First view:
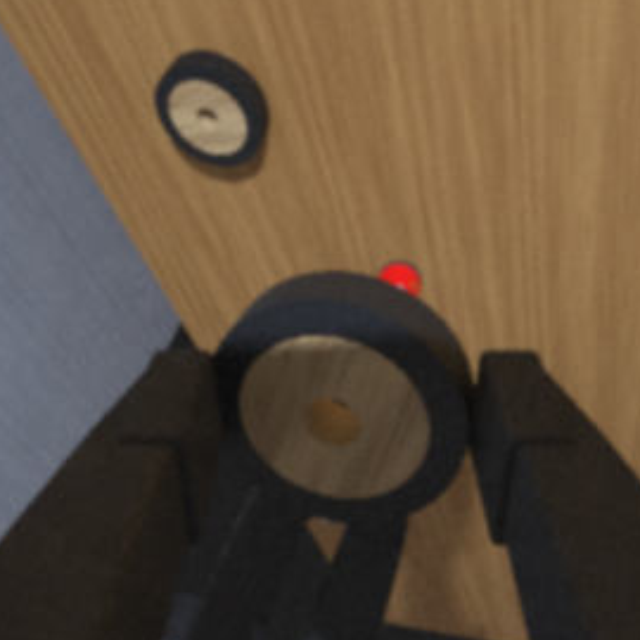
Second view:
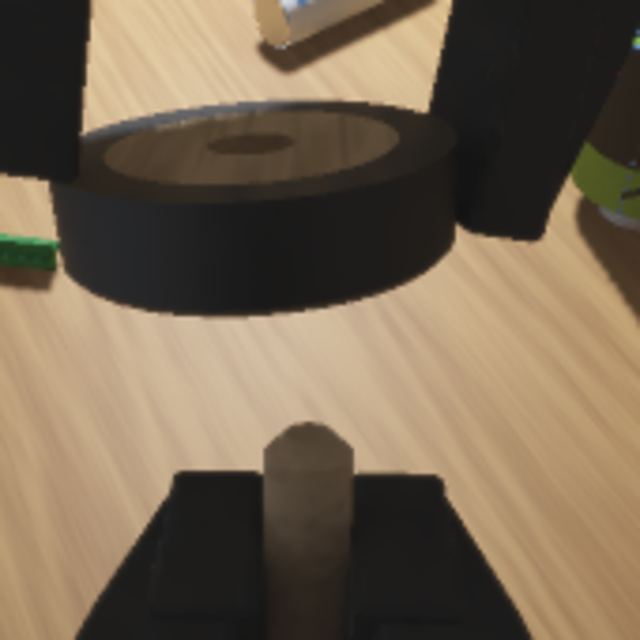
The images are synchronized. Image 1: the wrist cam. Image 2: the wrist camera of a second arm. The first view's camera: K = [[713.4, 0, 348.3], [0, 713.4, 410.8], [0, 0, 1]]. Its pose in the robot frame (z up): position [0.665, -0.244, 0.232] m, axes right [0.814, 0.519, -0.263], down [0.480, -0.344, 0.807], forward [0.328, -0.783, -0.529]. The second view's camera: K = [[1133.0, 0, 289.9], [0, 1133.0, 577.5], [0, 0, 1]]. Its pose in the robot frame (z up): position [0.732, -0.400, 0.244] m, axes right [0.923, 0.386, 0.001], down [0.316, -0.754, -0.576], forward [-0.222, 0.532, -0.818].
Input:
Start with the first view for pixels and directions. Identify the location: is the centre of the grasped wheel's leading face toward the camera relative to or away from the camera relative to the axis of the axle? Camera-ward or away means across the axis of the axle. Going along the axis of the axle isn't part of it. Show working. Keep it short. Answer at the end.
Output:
The first view: leading end at (348, 386), axle at (333, 518)
The second view: leading end at (258, 248), axle at (309, 432)
Let g be the gap along the axis, d the offset away from the first view's camera, and s the offset to the right in the first view
s ≈ -3.5 mm
In the first view it looks -18.5 mm out along the axis: 0.69 g + 0.73 d + 0.02 s = -18.5
In the second view it looks 16.7 mm out along the axis: 0.91 g - 0.41 d + 0.02 s = 16.7
Solving: g = 4.9 mm, d = -29.9 mm
So: Toward
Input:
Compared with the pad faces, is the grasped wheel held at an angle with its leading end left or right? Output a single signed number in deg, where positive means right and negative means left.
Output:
14
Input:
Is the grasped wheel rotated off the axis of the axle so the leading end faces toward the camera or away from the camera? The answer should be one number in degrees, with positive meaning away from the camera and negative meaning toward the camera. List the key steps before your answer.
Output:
Leading end at (348, 386)
10 mm back along its center line: (330, 426)
If it were straight, that would be at (336, 425)
The difference has a component of 2.5 px away from the camera
At about 6.16 px/mm, that's 2.5 / 6.16 = 0.4 mm
Its tail end leans asin(0.4 / 10) = 2° that way, so its leading end points toward the camera
So: -2
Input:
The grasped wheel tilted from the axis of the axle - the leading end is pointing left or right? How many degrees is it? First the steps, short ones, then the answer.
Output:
Leading end at (348, 386)
10 mm back along its center line: (330, 426)
If it were straight, that would be at (336, 425)
The difference has a component of 5.0 px left
At about 7.63 px/mm, that's 5.0 / 7.63 = 0.7 mm
Its tail end leans asin(0.7 / 10) = 4° that way, so its leading end points right
So: Right, 4°
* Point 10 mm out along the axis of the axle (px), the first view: (321, 559)
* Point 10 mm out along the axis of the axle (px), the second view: (311, 295)
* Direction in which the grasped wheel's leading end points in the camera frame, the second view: [0.06, 0.83, 0.56]
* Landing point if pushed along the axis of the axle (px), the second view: (259, 301)
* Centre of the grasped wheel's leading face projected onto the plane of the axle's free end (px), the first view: (354, 368)
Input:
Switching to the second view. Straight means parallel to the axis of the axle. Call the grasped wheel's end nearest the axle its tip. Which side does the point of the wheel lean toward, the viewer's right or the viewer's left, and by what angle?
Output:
The viewer's right, 4°
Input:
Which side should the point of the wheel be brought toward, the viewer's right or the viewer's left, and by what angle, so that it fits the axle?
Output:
The viewer's left, 4°
